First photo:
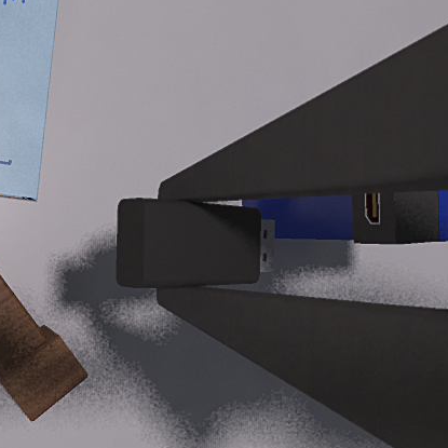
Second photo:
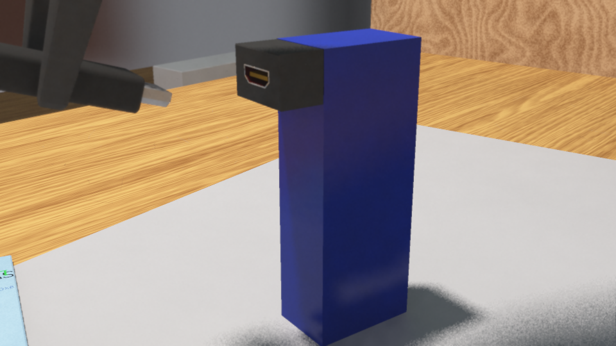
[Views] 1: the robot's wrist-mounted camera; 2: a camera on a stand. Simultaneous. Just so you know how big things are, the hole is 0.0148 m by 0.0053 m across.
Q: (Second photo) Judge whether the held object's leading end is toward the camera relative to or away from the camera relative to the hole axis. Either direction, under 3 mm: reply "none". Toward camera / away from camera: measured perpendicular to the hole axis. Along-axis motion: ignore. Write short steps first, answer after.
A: The second photo: tip at (162, 96), hole at (256, 76)
The first photo: tip at (268, 245), hole at (372, 198)
Let g be the gap along the axis, d the offset away from the second photo's camera, and s the offset downward in the second photo
s ≈ 1.9 mm
In the second photo it looks 27.3 mm out along the axis: 0.86 g + 0.51 d = 27.3
In the first photo it looks 12.0 mm across the axis (down is positive): -0.96 d + 0.26 s = 12.0
Solving: g = 38.9 mm, d = -12.0 mm
So: toward
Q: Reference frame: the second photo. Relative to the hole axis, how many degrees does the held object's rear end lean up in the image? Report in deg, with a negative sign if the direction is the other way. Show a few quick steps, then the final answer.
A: Tip at (162, 96)
30 mm back along its center line: (53, 75)
If it were straight, that would be at (55, 112)
The difference has a component of 36.2 px up in the image
At about 3.9 px/mm, that's 36.2 / 3.9 = 9.3 mm
Its rear end leans asin(9.3 / 30) = 18° that way, so its tip points down in the image
So: 18
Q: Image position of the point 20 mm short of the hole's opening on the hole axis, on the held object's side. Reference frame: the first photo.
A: (319, 200)
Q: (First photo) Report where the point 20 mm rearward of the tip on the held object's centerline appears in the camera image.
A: (218, 244)
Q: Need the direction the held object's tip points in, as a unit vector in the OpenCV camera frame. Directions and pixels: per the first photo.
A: [0.74, 0.02, 0.67]
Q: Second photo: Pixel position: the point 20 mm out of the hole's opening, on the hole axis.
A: (202, 84)
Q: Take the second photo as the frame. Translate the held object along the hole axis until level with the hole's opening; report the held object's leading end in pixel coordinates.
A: (276, 79)
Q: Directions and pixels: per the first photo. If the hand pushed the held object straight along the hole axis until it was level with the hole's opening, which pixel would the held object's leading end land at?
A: (375, 238)
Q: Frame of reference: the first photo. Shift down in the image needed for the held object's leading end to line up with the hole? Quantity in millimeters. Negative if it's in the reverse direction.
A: -12.0
